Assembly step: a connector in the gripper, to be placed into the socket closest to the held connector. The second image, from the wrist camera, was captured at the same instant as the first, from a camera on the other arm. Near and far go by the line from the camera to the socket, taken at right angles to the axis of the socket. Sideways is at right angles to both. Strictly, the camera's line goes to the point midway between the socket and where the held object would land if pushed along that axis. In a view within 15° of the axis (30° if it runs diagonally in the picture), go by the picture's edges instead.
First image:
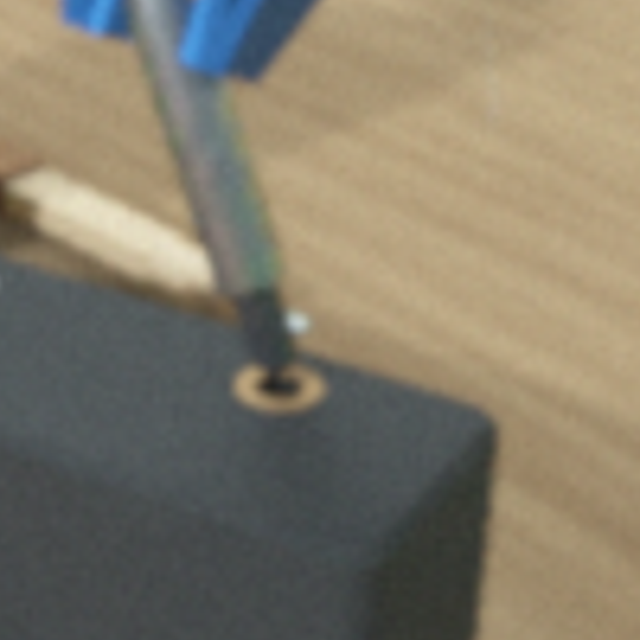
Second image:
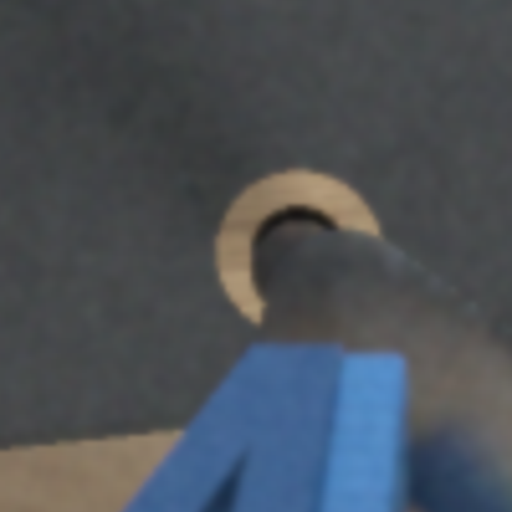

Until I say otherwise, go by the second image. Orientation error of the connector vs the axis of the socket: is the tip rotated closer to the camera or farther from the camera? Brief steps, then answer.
Tip at x=293, y=265
30 mm back along its center line: x=451, y=410
If it were straight, that would be at x=197, y=462
The difference has a component of 141.1 px closer to the camera
At about 22.61 px/mm, that's 141.1 / 22.61 = 6.2 mm
Its back end leans asin(6.2 / 30) = 12° that way, so its tip points farther from the camera
Answer: farther

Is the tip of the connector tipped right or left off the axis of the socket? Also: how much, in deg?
17° left
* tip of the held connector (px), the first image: x=280, y=366
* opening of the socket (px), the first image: x=279, y=386
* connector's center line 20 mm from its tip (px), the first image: x=228, y=206
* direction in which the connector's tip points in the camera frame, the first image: [0.32, 0.86, 0.39]
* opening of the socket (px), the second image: x=299, y=253
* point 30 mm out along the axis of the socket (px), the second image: x=209, y=439
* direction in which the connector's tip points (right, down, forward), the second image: [-0.31, 0.00, 0.95]
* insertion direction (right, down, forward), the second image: [0.05, -0.06, 1.00]
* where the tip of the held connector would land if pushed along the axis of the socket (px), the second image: x=300, y=253
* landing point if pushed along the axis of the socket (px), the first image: x=279, y=386

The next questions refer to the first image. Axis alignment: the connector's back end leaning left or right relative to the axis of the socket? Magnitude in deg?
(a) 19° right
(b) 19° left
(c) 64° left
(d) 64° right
b
